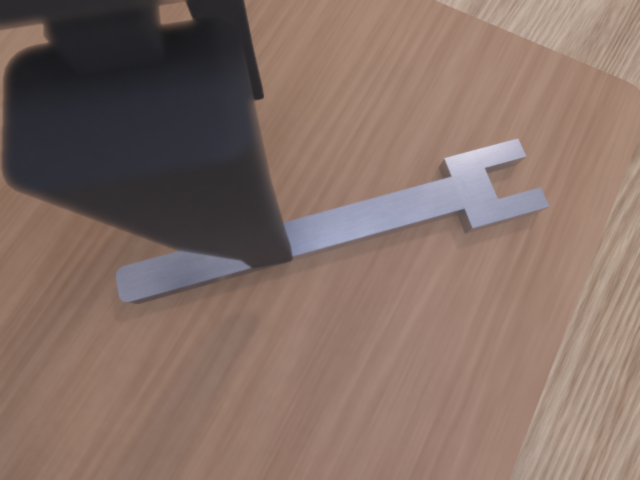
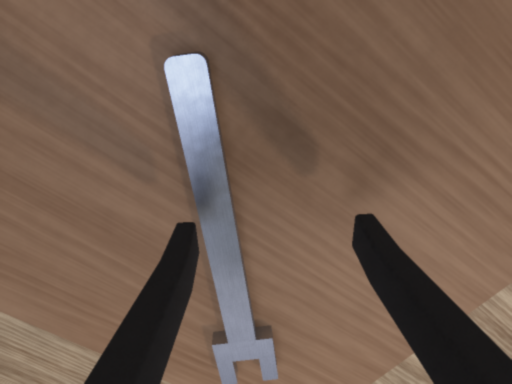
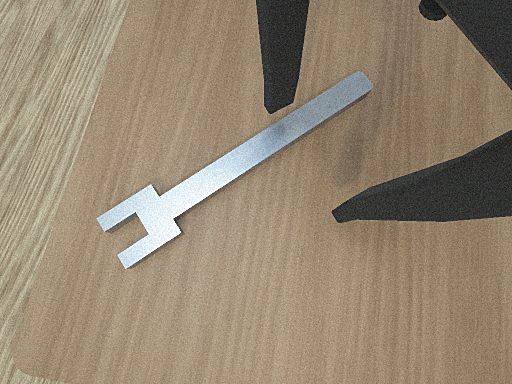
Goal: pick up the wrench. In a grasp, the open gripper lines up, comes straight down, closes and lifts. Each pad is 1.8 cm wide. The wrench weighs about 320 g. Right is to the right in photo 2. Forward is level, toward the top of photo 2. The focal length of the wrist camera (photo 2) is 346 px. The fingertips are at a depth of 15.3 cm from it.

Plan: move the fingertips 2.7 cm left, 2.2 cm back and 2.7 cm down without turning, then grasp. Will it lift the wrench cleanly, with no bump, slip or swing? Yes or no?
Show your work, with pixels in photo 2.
Open fingertips: (156, 245) and (284, 239)
Their height above the table: 0.5 cm
Way in: clear.
The fingers overlap it by 0.5 cm from their tips.
Width at the pads: 1.7 cm
Once gripped, the pads press on it head-on.
Weight: about 320 g
Center of mass: (228, 268), 1.8 cm horizontally from the middle of where it's gripped
The pads can hold that.
Answer: Yes

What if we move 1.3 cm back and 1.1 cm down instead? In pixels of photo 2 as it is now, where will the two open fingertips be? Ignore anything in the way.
(202, 246) and (343, 239)

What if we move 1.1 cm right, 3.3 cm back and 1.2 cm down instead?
(226, 278) and (358, 272)
